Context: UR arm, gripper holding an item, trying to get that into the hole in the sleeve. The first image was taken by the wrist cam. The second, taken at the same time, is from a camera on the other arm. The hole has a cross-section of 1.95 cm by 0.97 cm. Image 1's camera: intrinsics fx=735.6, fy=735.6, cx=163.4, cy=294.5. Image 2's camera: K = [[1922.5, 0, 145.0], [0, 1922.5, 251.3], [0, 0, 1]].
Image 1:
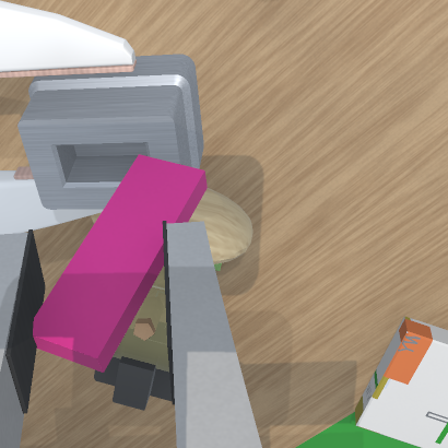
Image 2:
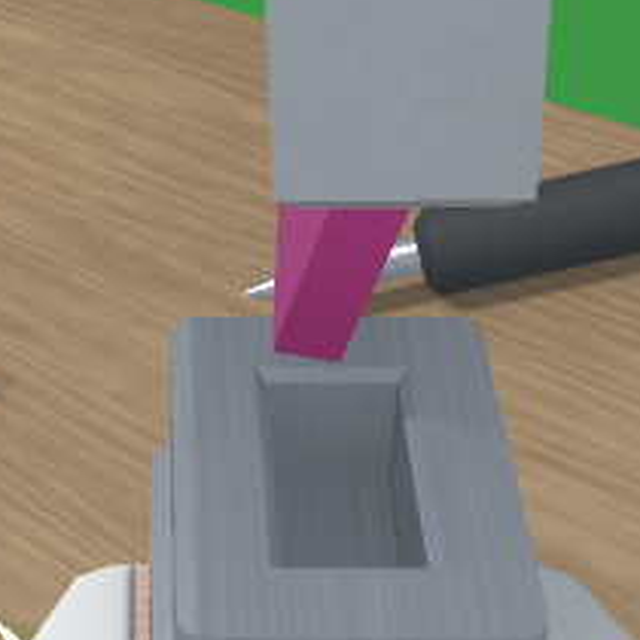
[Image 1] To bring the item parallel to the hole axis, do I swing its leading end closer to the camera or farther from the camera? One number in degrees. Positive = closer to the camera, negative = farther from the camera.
-17

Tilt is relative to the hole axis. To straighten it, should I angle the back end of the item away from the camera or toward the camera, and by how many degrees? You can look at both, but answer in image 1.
Toward the camera, 17 degrees

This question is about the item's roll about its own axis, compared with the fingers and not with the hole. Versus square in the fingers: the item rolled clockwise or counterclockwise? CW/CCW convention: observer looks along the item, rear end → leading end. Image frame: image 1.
counterclockwise

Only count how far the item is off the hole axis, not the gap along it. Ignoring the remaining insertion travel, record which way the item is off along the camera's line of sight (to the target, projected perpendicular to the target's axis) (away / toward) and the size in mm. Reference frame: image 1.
Toward, 7.6 mm

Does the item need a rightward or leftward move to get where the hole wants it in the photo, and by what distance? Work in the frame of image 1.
Leftward, 14.2 mm

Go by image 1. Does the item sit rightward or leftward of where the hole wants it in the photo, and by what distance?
Rightward, 14.2 mm

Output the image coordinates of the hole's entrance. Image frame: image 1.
(103, 165)

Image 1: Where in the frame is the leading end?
(173, 170)

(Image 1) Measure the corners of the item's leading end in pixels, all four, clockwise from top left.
(138, 154), (205, 170), (207, 187), (143, 171)

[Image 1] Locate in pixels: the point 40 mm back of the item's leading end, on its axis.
(79, 326)

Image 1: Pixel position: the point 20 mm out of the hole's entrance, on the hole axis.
(82, 226)

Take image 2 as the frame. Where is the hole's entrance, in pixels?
(342, 461)

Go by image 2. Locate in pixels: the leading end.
(307, 275)

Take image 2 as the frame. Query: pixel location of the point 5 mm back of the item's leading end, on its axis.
(324, 236)

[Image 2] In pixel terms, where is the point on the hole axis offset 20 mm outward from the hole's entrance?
(361, 222)

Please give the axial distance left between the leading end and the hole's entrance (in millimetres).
4.4 mm

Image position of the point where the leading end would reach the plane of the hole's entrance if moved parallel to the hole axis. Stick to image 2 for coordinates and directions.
(305, 322)

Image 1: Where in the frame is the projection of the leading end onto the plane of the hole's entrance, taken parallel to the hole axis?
(176, 158)

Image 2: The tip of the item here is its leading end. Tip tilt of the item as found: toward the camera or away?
As found, the tip is tilted 17° away from the camera.

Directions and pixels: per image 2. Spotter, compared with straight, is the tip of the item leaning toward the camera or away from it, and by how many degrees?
Away from the camera, 17°
